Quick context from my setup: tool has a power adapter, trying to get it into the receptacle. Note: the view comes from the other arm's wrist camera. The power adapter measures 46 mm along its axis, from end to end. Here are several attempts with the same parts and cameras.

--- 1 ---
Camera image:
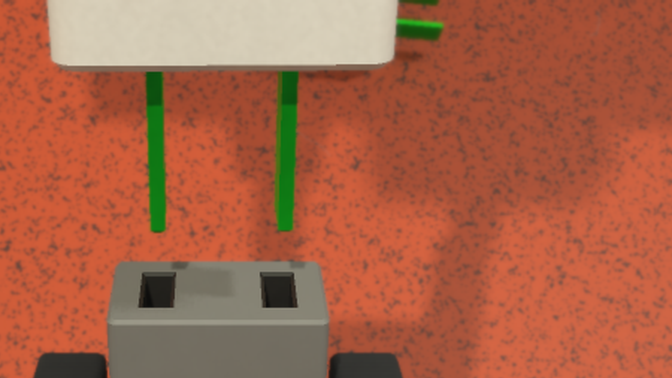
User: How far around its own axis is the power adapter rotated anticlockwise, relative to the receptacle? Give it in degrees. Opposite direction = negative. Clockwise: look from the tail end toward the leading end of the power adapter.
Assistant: 1

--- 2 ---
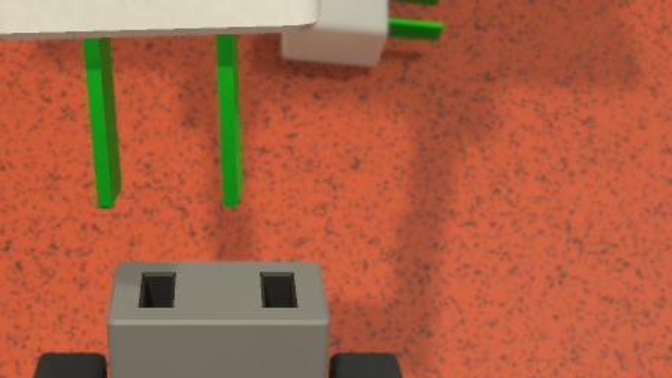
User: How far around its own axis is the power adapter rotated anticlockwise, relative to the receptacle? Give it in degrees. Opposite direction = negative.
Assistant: -5

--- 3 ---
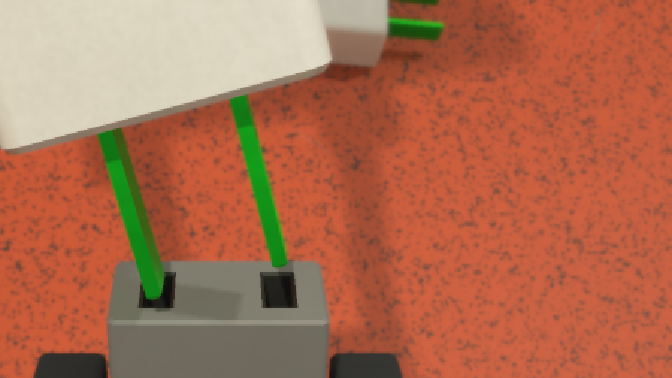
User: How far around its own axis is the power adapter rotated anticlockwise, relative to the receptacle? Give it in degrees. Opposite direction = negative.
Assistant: 0

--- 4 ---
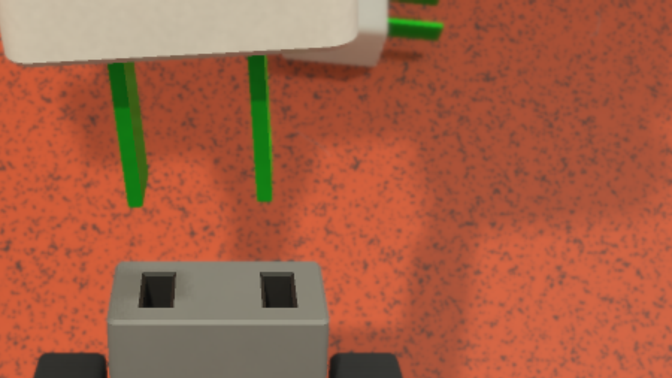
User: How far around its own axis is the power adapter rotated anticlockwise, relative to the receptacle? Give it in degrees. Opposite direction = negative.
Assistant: -3
